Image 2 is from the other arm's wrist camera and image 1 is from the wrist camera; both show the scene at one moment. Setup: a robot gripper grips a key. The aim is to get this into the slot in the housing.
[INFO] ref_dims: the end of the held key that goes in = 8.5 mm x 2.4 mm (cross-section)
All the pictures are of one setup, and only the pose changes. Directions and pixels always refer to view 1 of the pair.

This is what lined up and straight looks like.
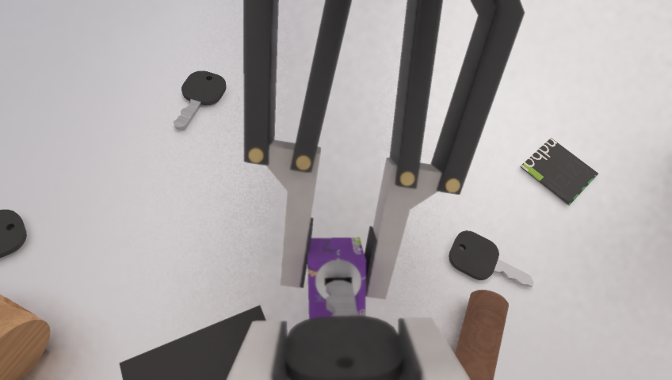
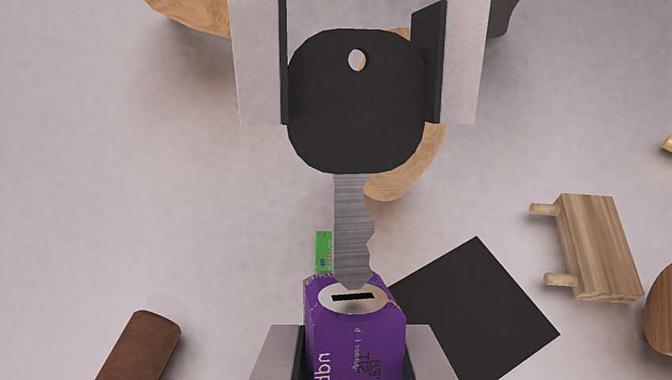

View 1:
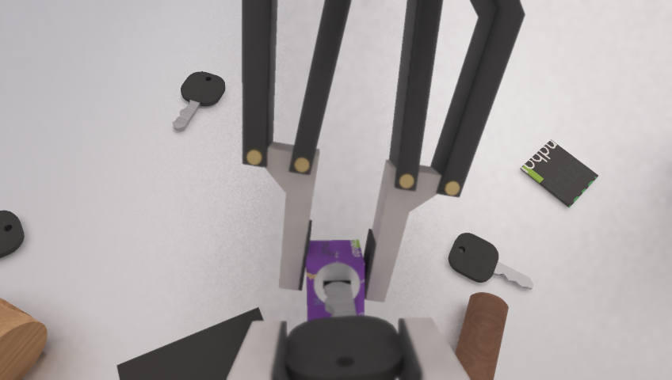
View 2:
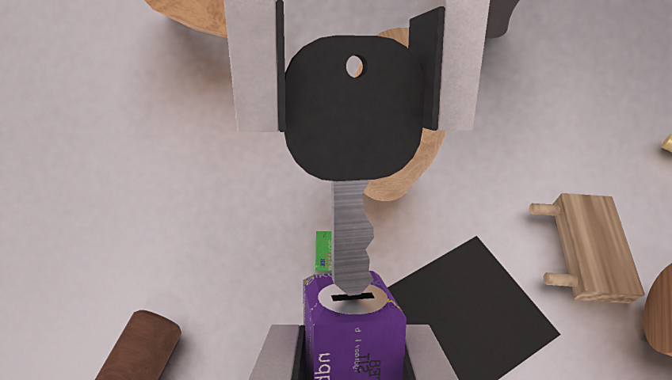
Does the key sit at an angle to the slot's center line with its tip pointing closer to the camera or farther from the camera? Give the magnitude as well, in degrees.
1° farther
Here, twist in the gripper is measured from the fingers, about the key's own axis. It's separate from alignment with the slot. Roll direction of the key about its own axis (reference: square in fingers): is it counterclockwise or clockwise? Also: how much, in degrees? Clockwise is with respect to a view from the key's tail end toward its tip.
2° counterclockwise
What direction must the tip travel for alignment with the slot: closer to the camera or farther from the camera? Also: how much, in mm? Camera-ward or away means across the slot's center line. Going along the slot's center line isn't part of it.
0.0 mm
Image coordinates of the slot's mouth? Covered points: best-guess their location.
(336, 284)
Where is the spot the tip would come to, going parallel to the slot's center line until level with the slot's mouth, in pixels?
(336, 284)

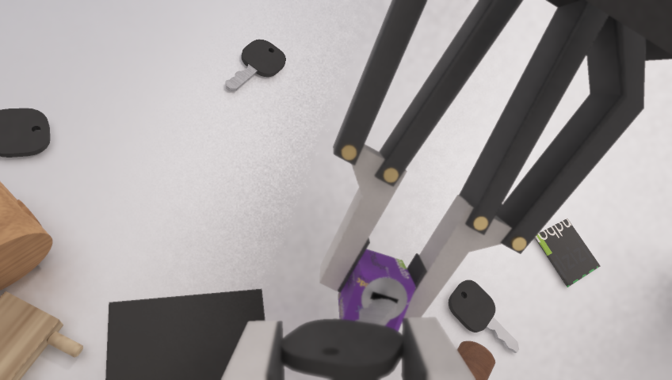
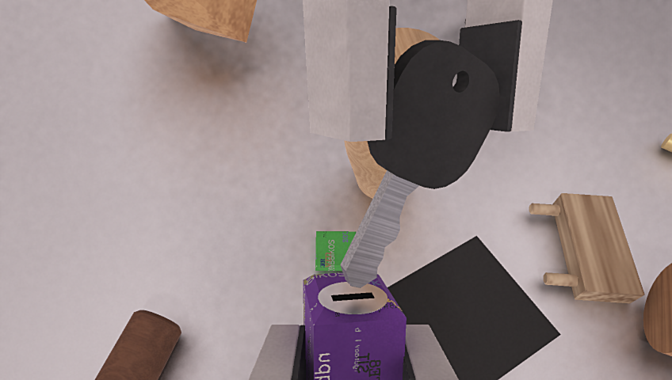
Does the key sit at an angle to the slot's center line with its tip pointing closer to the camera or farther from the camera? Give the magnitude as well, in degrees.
16° farther
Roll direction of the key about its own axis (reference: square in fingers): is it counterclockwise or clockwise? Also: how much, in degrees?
2° clockwise
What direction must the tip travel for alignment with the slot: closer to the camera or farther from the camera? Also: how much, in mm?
0.0 mm
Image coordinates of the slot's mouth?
(384, 299)
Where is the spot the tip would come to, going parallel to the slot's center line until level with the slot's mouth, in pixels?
(384, 299)

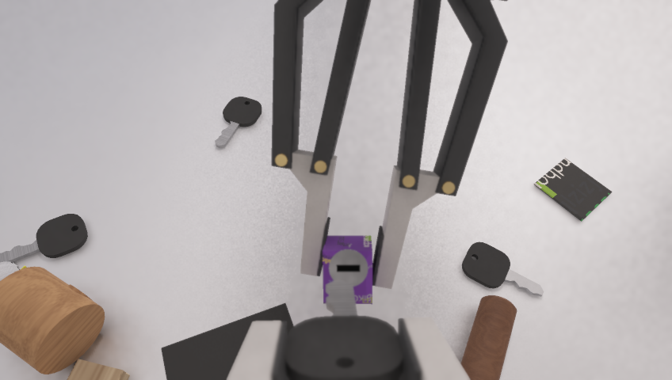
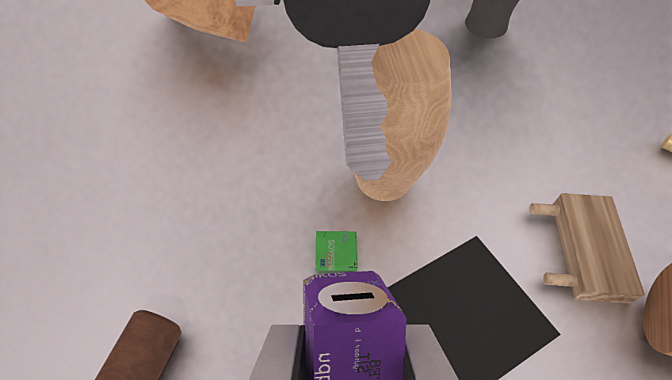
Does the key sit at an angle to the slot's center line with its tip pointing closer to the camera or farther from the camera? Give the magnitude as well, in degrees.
3° closer
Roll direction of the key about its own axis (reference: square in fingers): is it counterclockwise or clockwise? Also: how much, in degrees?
0°
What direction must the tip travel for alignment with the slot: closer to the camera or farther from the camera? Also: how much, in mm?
2.7 mm farther
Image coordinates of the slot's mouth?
(348, 268)
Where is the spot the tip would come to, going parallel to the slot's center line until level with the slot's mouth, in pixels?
(342, 260)

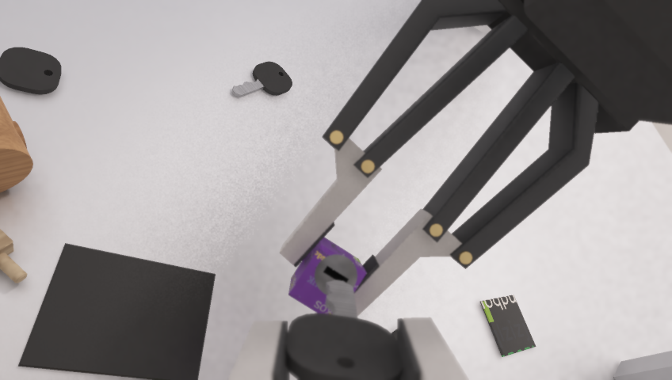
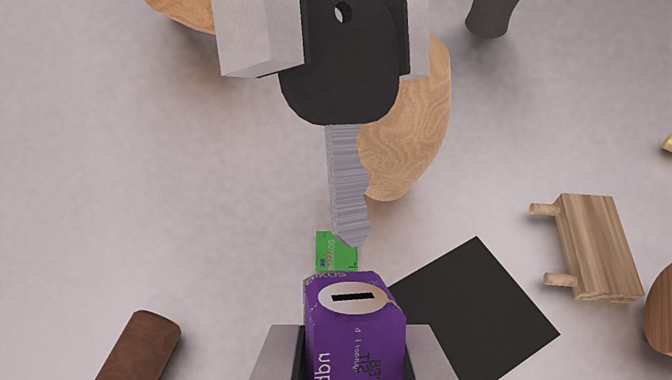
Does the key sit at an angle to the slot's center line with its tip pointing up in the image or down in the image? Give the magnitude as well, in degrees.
9° up
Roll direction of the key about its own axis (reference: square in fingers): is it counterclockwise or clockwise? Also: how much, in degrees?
10° clockwise
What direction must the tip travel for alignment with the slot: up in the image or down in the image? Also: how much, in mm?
0.0 mm
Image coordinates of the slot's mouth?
(335, 275)
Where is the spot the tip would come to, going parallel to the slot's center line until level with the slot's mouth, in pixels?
(336, 275)
